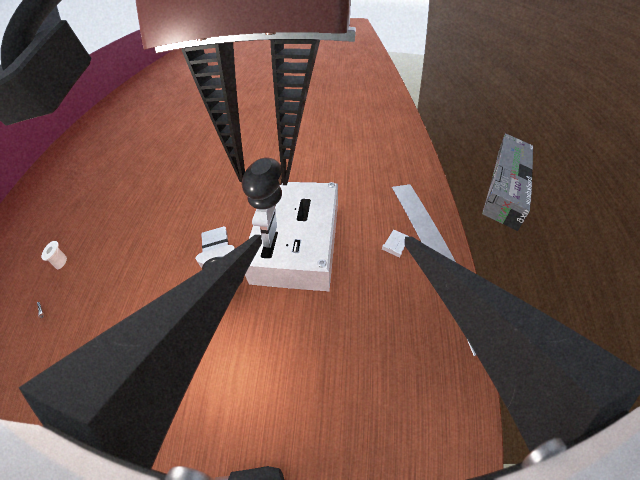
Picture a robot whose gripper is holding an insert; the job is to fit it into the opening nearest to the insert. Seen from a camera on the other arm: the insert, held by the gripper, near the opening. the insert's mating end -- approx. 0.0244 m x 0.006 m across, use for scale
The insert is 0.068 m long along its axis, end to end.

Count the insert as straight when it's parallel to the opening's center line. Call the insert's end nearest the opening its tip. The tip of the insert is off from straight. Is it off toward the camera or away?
toward
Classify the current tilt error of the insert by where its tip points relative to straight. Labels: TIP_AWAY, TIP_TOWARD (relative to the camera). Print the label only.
TIP_TOWARD
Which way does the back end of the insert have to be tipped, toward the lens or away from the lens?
Toward the lens
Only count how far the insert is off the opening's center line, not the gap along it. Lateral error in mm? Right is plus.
2.4 mm
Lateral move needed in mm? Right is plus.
-2.4 mm
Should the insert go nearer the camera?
Yes
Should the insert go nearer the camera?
Yes
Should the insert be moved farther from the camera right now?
No
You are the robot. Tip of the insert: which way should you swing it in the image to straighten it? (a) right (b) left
a
